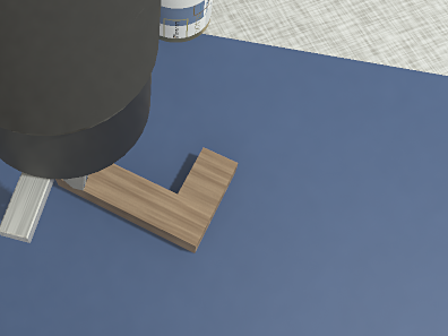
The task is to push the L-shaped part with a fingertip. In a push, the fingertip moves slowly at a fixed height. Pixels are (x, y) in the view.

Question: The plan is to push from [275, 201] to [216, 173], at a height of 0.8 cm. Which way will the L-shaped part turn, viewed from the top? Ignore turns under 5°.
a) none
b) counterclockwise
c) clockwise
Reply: b
